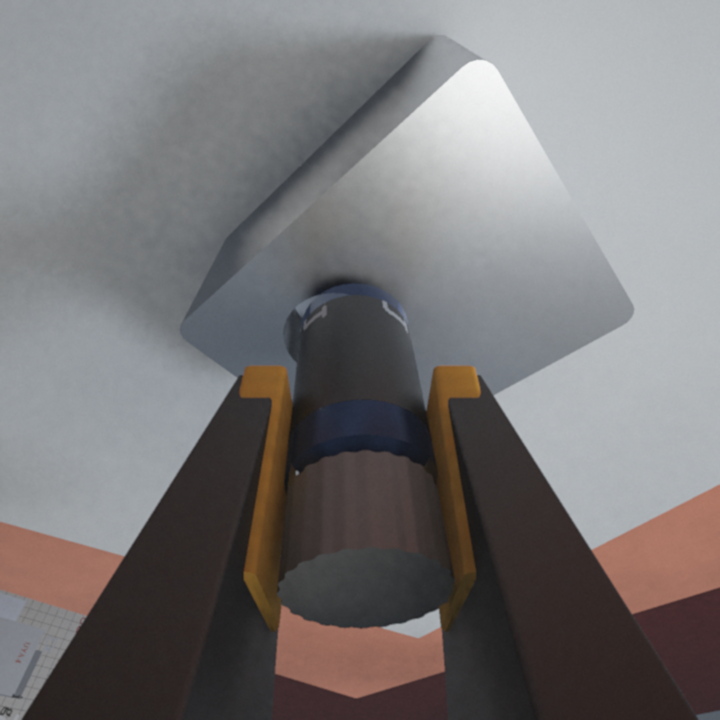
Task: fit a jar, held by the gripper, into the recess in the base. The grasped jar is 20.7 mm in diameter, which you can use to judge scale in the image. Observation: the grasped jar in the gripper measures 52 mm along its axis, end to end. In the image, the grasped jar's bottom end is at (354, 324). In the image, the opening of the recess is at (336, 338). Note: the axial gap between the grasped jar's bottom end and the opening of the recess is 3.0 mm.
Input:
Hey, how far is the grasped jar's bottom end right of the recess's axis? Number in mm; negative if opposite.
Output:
4
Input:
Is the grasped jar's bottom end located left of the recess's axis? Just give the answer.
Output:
no
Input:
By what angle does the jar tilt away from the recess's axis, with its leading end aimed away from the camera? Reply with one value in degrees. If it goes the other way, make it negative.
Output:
0
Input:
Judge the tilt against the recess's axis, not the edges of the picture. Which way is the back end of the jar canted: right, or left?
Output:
It's canted right.
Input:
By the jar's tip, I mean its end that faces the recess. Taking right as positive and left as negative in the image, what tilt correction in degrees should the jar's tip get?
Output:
2°
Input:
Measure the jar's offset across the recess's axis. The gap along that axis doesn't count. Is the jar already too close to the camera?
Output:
Yes
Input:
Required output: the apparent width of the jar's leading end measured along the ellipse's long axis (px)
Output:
84 px
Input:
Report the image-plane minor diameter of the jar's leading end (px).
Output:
69 px
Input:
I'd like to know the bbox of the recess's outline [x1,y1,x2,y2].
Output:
[283, 293, 389, 378]
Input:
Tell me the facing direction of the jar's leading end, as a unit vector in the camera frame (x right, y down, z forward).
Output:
[-0.04, -0.63, 0.77]
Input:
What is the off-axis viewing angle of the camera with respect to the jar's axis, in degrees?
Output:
35°
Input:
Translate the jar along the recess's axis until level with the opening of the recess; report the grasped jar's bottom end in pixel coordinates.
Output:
(354, 315)
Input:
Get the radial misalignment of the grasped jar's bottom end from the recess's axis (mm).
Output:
7 mm
